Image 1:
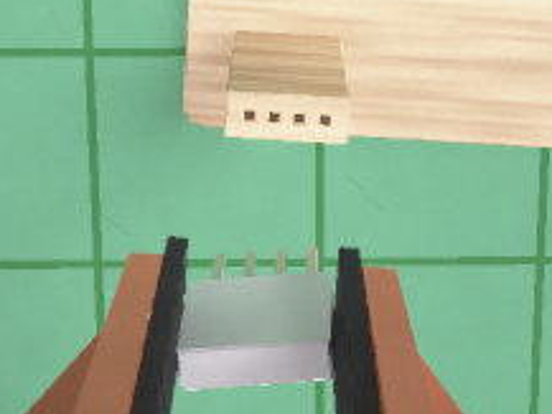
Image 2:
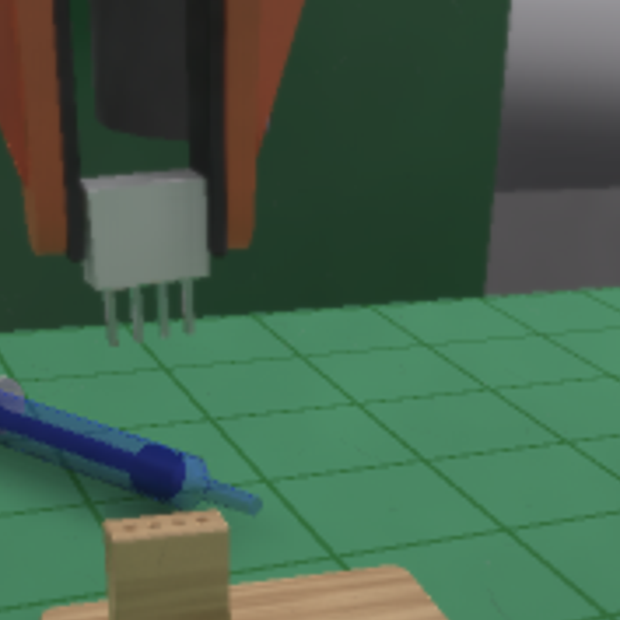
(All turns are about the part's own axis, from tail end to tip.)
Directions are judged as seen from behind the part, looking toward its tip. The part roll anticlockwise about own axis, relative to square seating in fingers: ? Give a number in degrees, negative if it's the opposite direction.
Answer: 10.0
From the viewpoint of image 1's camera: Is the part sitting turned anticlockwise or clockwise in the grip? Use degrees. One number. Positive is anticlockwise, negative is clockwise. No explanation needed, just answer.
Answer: 10.0
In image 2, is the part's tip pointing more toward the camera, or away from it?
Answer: Away
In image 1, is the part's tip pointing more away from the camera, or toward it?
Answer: Away
